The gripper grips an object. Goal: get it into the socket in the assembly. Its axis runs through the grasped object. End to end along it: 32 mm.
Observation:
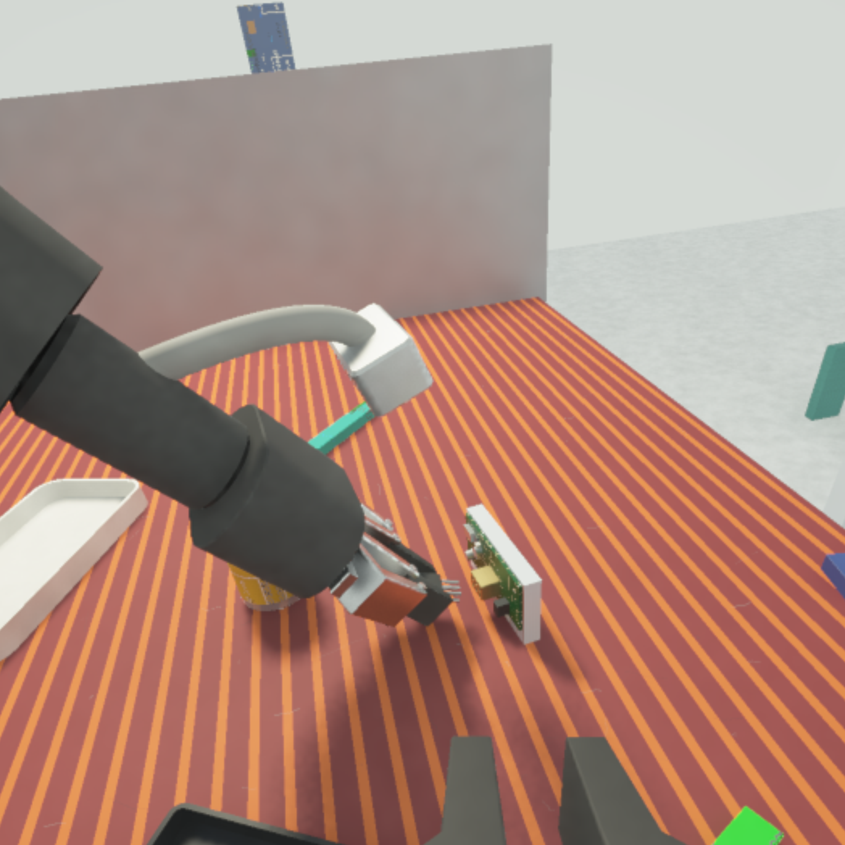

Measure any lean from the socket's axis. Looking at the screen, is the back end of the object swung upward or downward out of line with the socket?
upward
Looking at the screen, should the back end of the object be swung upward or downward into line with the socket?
downward
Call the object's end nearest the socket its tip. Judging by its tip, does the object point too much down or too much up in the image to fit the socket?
down
